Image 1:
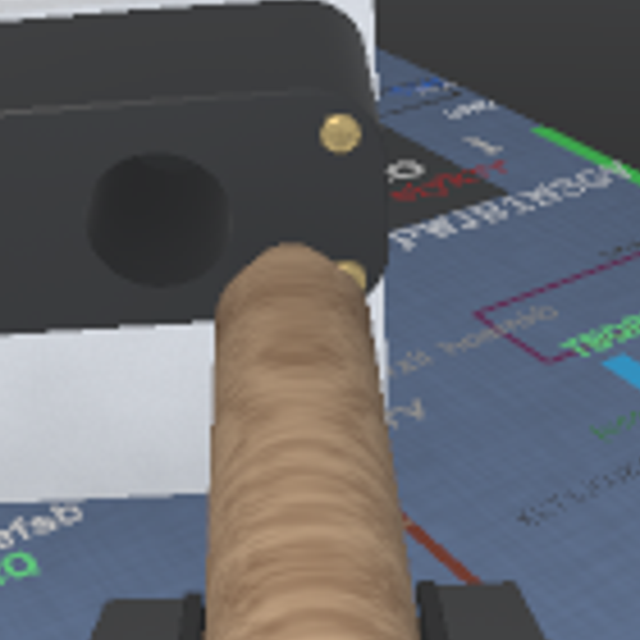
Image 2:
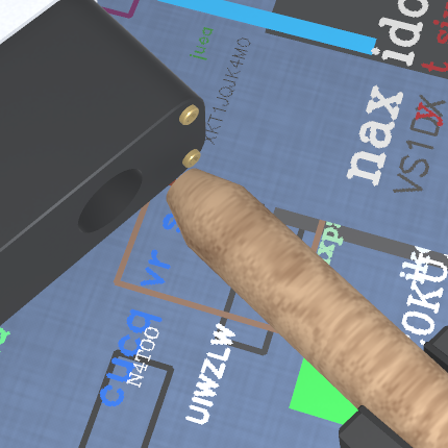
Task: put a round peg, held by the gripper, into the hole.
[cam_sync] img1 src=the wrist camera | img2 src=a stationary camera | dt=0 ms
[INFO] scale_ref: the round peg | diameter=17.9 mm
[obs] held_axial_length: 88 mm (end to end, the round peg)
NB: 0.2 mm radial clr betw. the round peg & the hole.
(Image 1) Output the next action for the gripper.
Shift the round peg 16.5 mm left and 4.5 mm towards the camera. Then guide it straight in.
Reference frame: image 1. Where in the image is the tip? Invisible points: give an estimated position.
x=290, y=280
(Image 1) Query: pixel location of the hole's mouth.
x=158, y=221
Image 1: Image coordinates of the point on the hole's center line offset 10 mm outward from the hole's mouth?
x=153, y=258
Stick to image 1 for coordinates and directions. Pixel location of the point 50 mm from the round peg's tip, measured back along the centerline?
x=305, y=530
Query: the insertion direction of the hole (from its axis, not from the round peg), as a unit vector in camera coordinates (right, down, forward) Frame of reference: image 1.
[-0.04, -0.50, 0.86]
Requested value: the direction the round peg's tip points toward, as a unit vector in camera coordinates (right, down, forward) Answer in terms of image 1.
[-0.05, -0.49, 0.87]
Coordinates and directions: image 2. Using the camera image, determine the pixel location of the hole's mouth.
x=110, y=201
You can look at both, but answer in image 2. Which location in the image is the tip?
x=182, y=185
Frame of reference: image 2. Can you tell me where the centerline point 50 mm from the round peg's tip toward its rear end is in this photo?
x=346, y=339
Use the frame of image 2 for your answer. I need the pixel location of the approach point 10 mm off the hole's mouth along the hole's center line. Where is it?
x=141, y=232
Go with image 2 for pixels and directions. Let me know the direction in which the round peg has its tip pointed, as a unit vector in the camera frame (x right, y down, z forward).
[-0.69, -0.64, 0.34]
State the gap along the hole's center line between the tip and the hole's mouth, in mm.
5.2 mm
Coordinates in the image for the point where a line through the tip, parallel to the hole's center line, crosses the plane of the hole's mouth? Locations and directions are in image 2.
x=166, y=170
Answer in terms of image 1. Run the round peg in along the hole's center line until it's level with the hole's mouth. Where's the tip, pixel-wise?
x=289, y=260
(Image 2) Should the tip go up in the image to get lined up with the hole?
no
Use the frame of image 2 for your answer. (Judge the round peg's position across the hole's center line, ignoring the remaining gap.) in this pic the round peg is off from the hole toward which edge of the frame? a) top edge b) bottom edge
a
